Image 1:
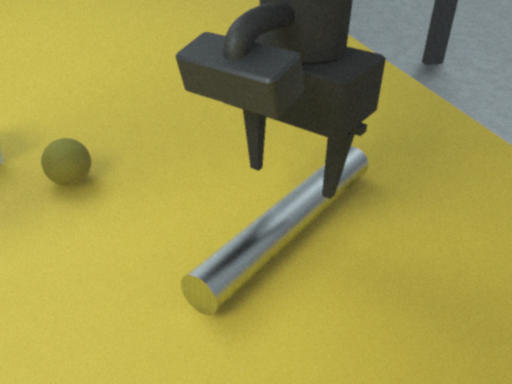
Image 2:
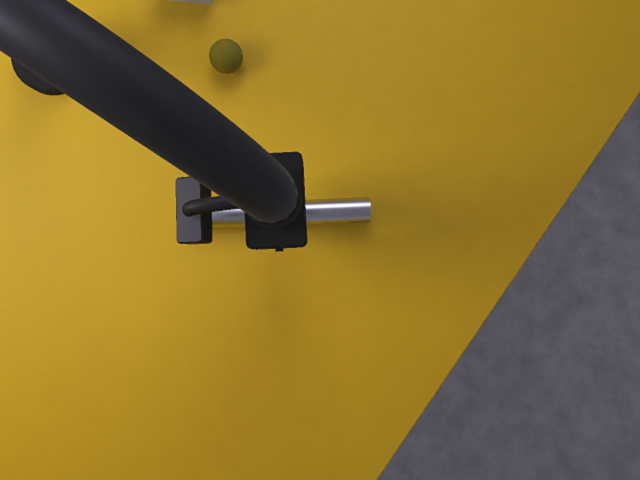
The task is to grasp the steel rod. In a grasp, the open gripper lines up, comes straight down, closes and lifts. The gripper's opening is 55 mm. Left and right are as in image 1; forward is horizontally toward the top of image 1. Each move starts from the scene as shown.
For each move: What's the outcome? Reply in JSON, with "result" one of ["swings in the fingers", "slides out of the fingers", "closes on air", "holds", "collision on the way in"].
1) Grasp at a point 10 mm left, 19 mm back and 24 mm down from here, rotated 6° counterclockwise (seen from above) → {"result": "slides out of the fingers"}
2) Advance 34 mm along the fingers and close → {"result": "holds"}
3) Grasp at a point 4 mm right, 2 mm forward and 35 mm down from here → {"result": "holds"}
